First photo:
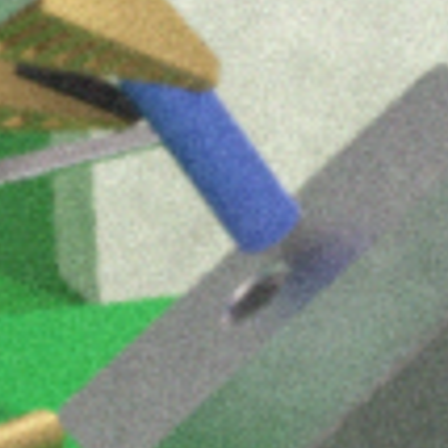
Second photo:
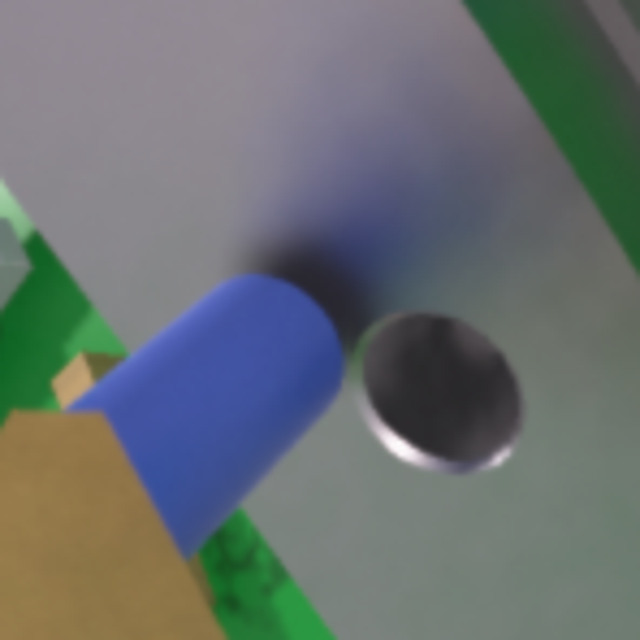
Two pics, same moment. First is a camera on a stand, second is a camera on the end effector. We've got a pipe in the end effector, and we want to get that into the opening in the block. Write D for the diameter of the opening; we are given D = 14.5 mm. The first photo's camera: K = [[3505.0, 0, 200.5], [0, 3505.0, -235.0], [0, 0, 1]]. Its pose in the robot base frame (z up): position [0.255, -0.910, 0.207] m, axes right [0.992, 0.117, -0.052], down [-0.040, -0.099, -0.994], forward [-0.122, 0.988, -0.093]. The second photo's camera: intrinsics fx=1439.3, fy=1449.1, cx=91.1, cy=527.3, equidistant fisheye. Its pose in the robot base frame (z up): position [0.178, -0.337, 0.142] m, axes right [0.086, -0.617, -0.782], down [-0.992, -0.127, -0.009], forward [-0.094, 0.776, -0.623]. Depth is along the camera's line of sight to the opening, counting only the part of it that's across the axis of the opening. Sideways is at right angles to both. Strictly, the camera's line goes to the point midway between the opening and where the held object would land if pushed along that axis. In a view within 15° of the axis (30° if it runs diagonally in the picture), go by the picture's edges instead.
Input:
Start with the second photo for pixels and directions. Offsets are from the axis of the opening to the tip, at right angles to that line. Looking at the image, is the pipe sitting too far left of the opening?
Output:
Yes
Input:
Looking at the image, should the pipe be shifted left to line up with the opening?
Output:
No
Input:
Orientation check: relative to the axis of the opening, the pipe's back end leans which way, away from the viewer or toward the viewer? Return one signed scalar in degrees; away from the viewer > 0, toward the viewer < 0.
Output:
-5
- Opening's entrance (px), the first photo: [254, 294]
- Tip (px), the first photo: [269, 229]
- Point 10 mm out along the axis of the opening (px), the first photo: [222, 256]
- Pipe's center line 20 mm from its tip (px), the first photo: [212, 150]
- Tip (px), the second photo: [267, 352]
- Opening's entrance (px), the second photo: [436, 394]
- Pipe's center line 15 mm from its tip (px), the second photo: [182, 431]
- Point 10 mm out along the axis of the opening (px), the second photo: [391, 457]
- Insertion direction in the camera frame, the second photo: [0.53, -0.57, 0.62]
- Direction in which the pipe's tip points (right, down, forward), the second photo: [0.53, -0.50, 0.69]
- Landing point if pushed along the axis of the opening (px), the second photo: [289, 328]
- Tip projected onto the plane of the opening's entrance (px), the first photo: [282, 245]
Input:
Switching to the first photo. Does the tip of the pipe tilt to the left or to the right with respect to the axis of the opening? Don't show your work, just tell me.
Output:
Left
